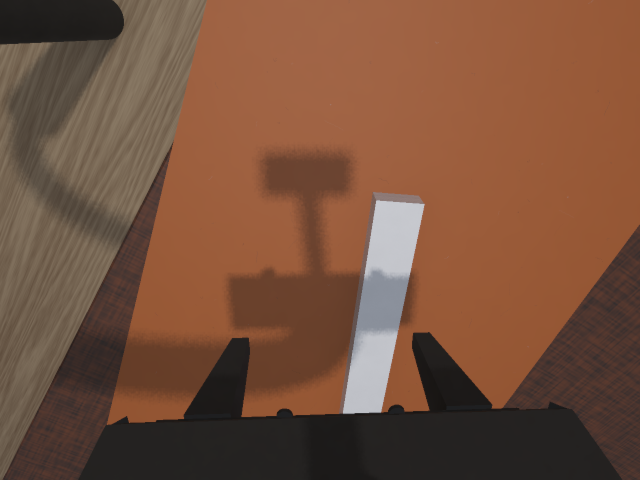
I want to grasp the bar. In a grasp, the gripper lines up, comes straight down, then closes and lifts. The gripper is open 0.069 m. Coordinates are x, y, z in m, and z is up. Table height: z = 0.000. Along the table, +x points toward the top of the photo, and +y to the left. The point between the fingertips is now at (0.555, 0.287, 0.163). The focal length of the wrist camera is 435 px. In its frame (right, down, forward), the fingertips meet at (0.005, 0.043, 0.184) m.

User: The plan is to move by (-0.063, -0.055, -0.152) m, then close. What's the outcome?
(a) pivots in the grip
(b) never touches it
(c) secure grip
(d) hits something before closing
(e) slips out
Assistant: c

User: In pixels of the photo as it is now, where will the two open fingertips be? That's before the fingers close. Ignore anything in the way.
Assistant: (345, 282) and (430, 279)

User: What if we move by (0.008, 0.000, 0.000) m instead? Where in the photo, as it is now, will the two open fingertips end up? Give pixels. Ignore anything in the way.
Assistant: (248, 329) and (414, 324)

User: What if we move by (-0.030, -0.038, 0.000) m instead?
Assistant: (338, 395) and (489, 390)

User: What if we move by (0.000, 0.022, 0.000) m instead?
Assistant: (196, 345) and (360, 340)

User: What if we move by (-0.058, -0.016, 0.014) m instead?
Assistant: (291, 465) and (442, 459)

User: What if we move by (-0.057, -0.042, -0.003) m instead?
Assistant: (344, 430) and (484, 425)

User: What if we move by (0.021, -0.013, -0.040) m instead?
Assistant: (282, 256) and (424, 252)

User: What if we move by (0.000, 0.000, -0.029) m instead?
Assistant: (256, 305) and (399, 301)

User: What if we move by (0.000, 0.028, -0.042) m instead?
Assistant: (202, 291) and (339, 288)
